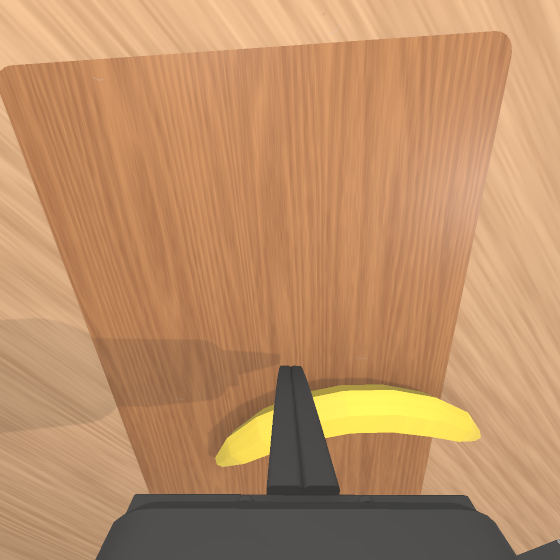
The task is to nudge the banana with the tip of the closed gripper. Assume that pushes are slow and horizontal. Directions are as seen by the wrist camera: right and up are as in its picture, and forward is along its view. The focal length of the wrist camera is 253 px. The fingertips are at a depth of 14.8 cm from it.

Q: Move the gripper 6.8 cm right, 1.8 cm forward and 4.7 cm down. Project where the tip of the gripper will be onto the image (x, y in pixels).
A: [393, 431]

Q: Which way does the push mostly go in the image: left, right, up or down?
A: right

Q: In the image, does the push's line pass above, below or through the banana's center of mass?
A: Above it

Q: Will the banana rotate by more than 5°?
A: Yes

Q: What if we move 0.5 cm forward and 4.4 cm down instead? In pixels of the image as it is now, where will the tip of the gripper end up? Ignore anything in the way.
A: [290, 439]

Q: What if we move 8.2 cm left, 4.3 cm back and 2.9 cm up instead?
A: [95, 335]

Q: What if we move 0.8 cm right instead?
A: [303, 369]

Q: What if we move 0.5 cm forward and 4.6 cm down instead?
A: [290, 442]

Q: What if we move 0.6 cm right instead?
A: [300, 369]
